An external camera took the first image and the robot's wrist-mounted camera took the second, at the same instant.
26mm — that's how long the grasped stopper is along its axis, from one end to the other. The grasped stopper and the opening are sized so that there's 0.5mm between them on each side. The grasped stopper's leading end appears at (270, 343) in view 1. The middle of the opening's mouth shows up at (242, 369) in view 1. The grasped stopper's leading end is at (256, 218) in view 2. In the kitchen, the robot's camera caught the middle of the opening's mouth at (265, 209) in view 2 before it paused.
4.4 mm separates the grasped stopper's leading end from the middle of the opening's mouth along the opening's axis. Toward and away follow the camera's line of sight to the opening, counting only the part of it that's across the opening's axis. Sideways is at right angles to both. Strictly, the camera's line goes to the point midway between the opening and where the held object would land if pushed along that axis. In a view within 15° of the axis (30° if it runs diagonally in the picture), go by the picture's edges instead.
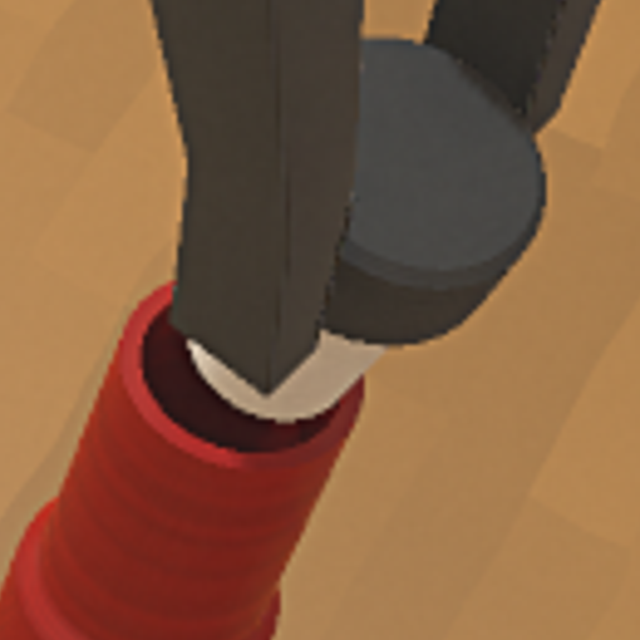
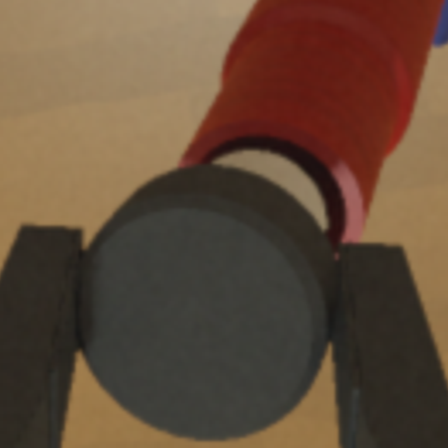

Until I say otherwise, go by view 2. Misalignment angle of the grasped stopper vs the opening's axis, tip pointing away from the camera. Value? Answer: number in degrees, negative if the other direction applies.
9
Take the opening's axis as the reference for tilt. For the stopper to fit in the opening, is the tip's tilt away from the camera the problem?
Yes
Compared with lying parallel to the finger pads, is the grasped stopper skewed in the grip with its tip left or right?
right
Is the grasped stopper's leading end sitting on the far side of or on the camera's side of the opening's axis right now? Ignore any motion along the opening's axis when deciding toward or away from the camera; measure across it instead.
camera's side
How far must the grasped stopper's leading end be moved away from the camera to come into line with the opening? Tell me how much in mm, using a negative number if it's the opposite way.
1.2
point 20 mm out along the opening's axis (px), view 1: (314, 202)
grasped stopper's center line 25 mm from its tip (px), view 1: (407, 164)
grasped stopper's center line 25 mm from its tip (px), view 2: (197, 317)
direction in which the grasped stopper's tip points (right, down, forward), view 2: [0.26, -0.18, 0.95]
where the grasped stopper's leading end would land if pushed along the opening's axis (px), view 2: (265, 197)
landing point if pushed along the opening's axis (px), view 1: (255, 378)
